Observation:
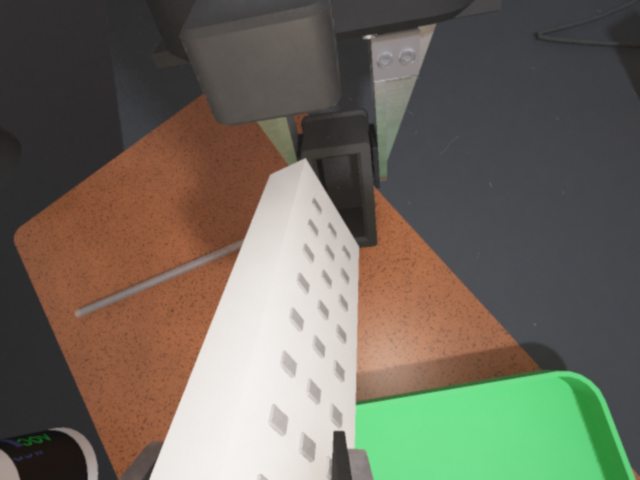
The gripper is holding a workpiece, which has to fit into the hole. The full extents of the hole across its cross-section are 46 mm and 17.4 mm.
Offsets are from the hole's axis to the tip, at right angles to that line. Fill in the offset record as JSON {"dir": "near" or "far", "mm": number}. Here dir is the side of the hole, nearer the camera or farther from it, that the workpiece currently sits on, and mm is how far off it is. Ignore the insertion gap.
{"dir": "near", "mm": 15.2}

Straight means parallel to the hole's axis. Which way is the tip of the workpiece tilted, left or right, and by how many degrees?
Right, 4 degrees

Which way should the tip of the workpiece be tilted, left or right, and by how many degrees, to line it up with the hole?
Left, 4 degrees

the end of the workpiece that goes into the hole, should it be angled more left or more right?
left

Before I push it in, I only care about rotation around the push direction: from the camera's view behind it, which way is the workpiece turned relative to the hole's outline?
Counterclockwise

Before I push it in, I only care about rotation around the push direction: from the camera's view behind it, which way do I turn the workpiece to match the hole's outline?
Clockwise

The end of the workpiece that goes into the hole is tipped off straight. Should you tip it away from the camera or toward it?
toward

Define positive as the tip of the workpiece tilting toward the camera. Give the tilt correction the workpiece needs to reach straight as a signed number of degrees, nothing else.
3

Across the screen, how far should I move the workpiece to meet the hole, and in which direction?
10.6 mm to the right

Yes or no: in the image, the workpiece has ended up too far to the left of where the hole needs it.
Yes

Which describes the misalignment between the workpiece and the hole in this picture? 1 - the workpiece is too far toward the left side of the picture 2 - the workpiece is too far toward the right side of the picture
1
